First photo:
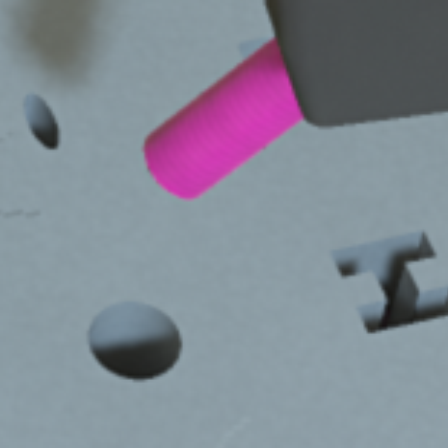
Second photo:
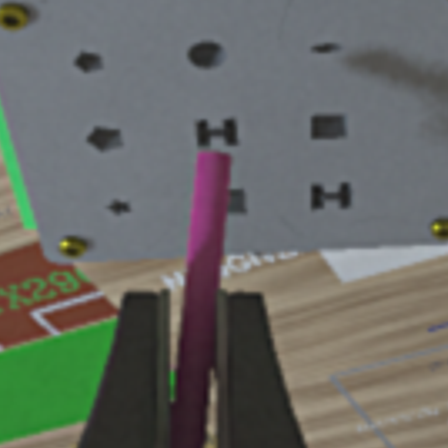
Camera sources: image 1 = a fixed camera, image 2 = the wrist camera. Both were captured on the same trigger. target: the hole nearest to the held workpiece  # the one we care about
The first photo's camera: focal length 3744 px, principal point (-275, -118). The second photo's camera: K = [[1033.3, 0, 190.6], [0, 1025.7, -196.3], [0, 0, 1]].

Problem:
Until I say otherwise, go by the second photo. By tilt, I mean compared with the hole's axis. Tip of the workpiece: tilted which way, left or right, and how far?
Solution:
7° to the right
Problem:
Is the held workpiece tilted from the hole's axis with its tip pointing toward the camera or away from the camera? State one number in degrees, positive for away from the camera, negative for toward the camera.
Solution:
-31
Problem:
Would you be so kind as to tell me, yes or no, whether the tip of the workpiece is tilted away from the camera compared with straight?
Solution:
No
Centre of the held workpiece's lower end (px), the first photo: (171, 167)
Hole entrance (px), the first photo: (134, 340)
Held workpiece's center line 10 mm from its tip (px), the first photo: (283, 82)
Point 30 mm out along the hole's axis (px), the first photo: (200, 43)
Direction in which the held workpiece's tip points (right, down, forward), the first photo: [-0.56, 0.53, 0.64]
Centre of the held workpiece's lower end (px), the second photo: (215, 152)
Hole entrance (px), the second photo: (207, 55)
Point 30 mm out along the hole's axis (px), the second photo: (208, 240)
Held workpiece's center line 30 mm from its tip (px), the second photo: (189, 411)
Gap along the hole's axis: 17 mm
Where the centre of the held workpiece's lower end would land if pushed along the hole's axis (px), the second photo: (213, 56)
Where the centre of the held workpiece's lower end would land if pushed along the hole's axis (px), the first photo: (136, 327)
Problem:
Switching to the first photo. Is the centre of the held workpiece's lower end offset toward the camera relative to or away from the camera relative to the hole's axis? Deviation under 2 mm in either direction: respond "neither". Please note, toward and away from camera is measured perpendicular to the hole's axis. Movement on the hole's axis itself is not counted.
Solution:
neither
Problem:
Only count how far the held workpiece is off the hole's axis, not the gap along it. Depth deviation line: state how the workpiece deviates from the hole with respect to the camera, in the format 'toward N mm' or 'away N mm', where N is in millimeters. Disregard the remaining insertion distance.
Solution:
away 1 mm
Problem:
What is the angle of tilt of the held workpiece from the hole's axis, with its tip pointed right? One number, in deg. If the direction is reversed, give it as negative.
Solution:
-31
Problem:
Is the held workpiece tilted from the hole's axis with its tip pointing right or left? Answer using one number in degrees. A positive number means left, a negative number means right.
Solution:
31
